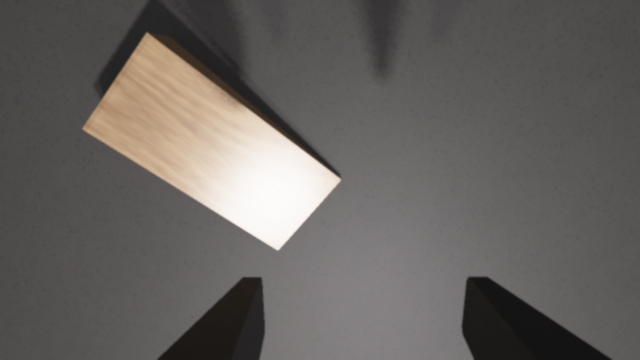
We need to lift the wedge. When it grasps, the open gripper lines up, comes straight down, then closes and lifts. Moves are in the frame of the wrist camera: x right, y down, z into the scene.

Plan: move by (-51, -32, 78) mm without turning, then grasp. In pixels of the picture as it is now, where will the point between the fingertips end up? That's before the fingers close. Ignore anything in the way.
(237, 185)

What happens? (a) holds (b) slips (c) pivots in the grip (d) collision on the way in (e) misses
d

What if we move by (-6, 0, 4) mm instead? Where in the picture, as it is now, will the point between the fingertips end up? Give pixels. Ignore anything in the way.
(342, 298)

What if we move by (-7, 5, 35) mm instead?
(332, 285)

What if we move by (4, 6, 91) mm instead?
(350, 258)

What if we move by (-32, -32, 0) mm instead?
(246, 187)
